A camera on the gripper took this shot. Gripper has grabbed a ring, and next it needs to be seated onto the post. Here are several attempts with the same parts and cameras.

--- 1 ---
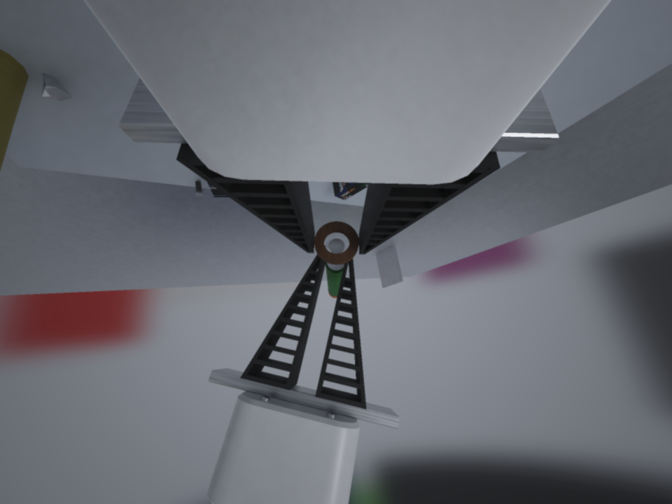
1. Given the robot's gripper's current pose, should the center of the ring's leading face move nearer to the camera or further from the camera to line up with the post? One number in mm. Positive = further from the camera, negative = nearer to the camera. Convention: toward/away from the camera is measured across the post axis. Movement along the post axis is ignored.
0
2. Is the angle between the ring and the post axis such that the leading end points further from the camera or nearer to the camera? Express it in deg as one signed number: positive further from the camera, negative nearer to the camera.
0
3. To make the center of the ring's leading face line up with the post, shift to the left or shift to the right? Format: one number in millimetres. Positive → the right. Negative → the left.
0
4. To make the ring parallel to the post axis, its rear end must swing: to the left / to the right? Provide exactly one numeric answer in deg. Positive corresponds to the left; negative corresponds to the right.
0
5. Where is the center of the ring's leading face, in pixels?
(336, 244)
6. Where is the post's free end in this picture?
(336, 245)
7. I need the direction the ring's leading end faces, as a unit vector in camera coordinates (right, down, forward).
[-0.01, 0.35, 0.94]

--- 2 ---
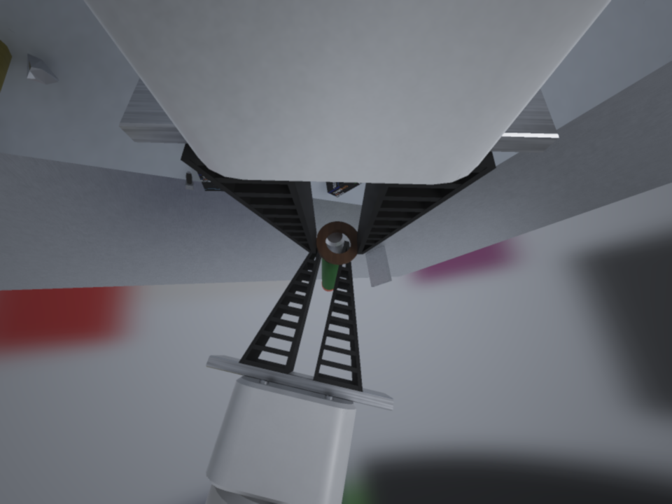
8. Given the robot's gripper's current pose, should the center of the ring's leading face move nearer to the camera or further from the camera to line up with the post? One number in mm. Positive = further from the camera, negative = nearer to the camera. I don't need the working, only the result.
7
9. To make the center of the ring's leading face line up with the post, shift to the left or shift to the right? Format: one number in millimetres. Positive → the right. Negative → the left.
-3
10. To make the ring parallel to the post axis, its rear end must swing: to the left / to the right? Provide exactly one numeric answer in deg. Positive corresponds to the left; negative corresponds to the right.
4
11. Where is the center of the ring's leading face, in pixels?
(337, 244)
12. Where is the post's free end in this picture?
(334, 235)
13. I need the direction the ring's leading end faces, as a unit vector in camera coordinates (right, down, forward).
[-0.12, 0.34, 0.93]

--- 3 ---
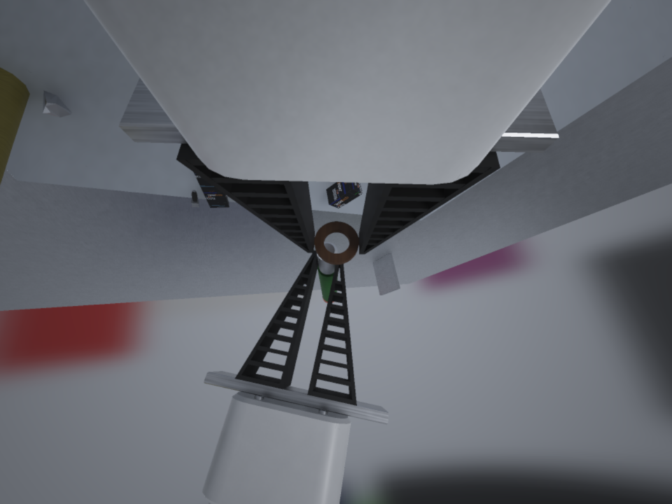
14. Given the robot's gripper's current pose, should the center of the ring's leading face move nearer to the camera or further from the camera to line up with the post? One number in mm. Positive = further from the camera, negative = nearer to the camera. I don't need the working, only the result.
1
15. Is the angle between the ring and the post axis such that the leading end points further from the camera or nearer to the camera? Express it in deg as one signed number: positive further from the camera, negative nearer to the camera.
2
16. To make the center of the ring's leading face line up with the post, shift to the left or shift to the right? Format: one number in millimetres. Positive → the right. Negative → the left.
-6
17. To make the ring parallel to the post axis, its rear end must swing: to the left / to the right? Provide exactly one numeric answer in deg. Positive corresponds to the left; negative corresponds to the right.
0
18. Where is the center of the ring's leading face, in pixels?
(336, 244)
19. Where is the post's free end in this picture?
(327, 250)
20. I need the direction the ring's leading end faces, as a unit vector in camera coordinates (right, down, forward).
[-0.01, 0.35, 0.94]

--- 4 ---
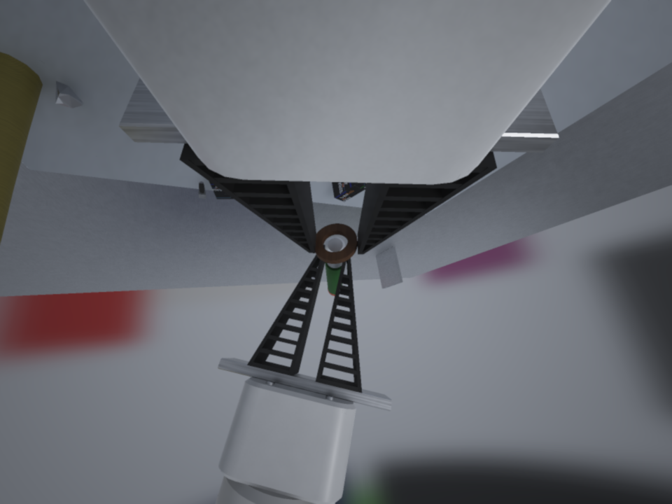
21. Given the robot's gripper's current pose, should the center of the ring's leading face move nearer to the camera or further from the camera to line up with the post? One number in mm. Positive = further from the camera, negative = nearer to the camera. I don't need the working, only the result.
6
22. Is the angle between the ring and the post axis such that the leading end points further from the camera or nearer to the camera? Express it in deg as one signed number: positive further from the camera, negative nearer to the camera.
-12
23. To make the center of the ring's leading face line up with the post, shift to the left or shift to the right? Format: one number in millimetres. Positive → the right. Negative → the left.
0
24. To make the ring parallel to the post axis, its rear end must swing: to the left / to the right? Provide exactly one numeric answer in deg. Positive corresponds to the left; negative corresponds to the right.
-9
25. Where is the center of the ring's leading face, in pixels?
(335, 245)
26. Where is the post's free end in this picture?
(335, 244)
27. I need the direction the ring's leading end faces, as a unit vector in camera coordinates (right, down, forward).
[0.14, 0.53, 0.83]

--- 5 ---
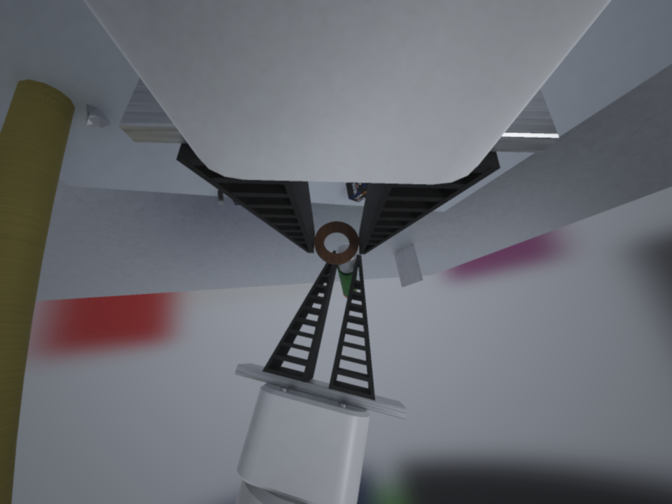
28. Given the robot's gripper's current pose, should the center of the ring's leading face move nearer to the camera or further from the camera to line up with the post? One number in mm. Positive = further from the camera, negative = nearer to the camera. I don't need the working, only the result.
1
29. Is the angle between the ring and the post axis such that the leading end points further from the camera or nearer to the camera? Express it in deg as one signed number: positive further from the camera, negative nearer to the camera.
1
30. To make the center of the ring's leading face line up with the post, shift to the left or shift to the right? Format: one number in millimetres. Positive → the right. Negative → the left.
5
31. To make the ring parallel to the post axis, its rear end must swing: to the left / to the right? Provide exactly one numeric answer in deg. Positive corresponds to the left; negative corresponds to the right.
4
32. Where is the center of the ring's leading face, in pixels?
(336, 244)
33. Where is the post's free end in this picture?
(345, 251)
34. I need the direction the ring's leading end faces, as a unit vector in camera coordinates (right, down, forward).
[-0.01, 0.35, 0.94]

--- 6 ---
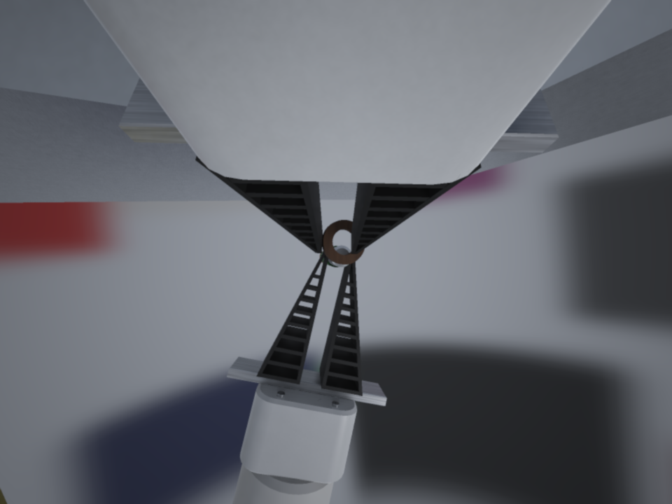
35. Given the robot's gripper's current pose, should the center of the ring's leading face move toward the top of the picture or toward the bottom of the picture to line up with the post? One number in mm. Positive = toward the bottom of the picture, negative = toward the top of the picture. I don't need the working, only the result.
9
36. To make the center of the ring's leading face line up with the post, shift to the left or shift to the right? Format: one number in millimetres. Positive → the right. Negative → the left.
0
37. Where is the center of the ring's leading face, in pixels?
(342, 242)
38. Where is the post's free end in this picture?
(341, 256)
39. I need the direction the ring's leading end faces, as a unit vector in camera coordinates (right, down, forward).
[-0.31, 0.01, 0.95]

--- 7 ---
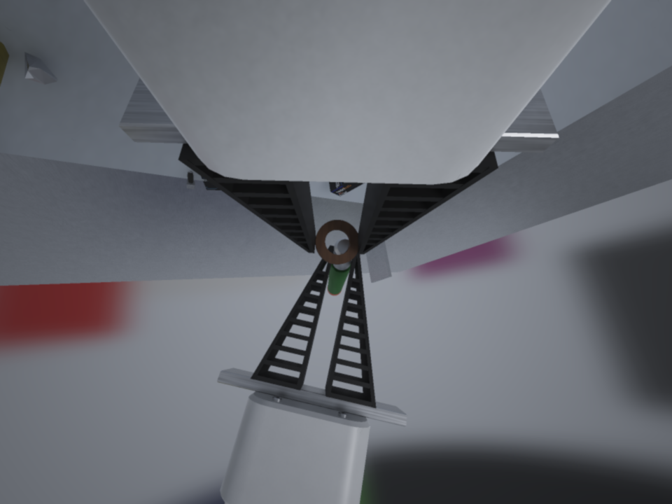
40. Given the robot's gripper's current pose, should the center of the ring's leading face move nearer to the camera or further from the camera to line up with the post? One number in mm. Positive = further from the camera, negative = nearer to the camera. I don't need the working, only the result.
0
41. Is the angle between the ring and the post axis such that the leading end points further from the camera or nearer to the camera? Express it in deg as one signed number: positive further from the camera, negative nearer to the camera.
13
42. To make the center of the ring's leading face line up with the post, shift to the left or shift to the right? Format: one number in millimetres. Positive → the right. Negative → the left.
6
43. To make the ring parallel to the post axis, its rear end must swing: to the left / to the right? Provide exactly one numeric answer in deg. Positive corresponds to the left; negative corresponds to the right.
10
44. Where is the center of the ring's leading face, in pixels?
(336, 242)
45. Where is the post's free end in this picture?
(345, 246)
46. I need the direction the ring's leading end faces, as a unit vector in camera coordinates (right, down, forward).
[-0.18, 0.09, 0.98]

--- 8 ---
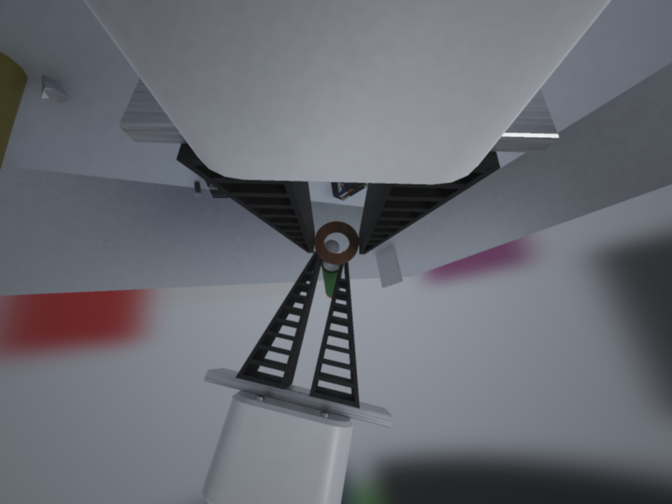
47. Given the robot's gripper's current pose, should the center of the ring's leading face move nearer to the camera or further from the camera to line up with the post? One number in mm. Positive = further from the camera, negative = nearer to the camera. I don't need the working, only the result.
0
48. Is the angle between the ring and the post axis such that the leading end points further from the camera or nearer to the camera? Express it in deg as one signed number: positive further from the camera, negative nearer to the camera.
0
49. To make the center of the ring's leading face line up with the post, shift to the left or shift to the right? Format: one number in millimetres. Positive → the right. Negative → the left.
-3
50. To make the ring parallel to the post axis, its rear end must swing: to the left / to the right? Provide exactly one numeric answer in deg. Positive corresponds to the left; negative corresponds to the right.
0
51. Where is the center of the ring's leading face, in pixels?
(336, 244)
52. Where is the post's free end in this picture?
(331, 247)
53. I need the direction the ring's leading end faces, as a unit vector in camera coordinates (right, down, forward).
[-0.01, 0.35, 0.94]
